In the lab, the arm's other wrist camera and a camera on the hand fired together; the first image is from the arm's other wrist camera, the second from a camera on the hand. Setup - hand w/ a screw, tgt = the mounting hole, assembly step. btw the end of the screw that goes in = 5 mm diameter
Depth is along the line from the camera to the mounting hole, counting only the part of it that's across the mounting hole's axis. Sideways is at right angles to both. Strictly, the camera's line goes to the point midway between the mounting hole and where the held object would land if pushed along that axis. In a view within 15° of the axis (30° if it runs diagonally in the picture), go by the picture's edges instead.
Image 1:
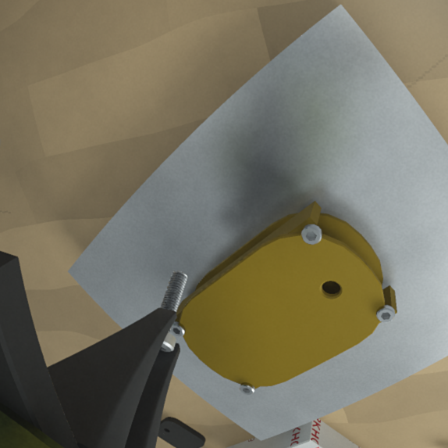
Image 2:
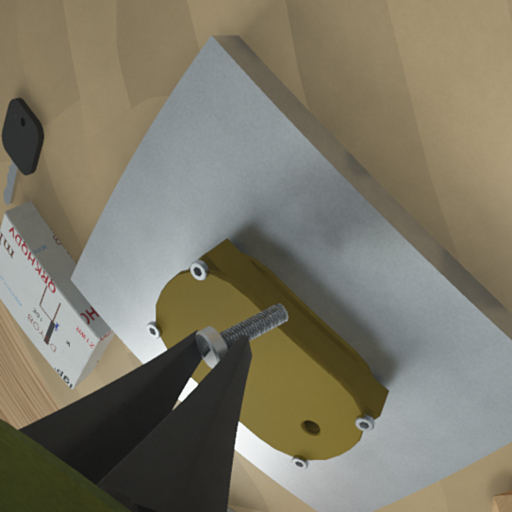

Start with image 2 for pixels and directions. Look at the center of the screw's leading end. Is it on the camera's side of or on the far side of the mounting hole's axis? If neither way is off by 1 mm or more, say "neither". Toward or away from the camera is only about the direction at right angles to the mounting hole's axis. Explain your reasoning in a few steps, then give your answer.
Image 2: tip at [282, 312], mounting hole at [310, 428]
Image 1: tip at [180, 274], mounting hole at [330, 289]
Let g be the gap along the axis, d the offset away from image 2's camera, and s the offset to the right in image 2
s ≈ -22.9 mm
In image 2 it looks -21.7 mm out along the axis: 0.77 g + 0.64 d + 0.06 s = -21.7
In image 1 it looks -44.3 mm across the axis (right is positive): 0.86 d + 0.51 s = -44.3
Solving: g = 5.1 mm, d = -37.9 mm
Answer: camera's side

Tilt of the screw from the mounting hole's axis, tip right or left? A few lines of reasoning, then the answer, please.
Tip at [282, 312]
20 mm back along its center line: [216, 346]
If it were straight, that would be at [244, 357]
The difference has a component of 32.9 px left
At about 4.6 px/mm, that's 32.9 / 4.6 = 7.2 mm
Its rear end leans asin(7.2 / 20) = 21° that way, so its tip points right
Answer: right

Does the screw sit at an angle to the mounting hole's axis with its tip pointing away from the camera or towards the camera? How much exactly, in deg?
towards, 14 deg
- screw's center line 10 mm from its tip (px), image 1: [169, 304]
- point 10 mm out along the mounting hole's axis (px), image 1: [328, 310]
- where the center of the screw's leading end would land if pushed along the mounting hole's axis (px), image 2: [290, 302]
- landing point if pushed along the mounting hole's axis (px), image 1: [186, 265]
